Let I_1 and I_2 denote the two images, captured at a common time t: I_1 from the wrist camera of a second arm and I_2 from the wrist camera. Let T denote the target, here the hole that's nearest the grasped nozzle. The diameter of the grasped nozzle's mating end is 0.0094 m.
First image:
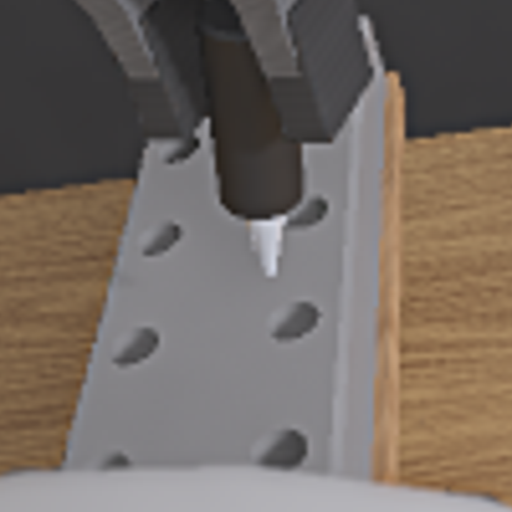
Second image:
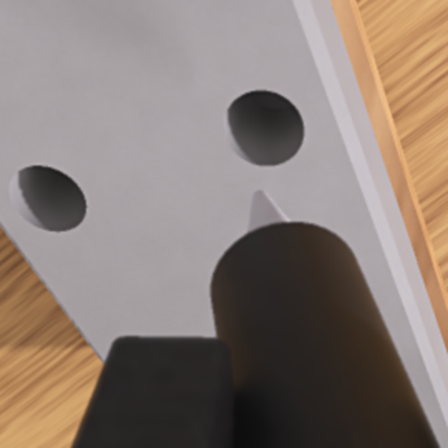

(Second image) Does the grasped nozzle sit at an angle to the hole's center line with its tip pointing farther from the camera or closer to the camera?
farther
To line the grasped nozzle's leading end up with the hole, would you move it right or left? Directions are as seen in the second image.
left
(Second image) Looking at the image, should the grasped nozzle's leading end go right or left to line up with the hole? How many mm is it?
left, 1 mm
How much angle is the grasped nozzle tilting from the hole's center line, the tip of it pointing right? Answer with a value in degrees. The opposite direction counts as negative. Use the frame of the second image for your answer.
-12
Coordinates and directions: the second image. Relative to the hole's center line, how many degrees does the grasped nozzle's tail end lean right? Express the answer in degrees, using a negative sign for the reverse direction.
+12
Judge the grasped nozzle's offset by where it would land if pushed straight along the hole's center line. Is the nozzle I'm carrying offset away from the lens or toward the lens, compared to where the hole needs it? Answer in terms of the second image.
It's offset away from the lens.
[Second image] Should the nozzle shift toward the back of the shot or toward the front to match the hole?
Toward the front
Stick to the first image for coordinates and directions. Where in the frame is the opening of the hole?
(292, 320)
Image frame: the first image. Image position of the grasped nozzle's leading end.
(269, 273)
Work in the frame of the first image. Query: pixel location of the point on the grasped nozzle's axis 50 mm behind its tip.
(248, 59)
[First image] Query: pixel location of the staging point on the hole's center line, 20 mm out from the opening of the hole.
(263, 246)
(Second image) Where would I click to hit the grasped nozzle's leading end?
(259, 197)
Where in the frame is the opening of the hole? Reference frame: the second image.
(264, 129)
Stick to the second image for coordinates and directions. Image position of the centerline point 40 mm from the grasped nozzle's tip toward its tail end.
(323, 414)
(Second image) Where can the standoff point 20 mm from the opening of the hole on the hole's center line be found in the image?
(248, 203)
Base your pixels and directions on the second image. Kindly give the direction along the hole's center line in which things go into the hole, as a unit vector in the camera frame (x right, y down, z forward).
[0.01, -0.67, 0.75]
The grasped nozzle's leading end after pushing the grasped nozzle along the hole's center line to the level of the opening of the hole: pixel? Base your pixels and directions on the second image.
(270, 143)
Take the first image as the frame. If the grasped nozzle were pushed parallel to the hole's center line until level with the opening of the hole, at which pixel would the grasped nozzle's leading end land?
(291, 327)
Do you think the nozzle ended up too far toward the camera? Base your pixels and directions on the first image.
Yes
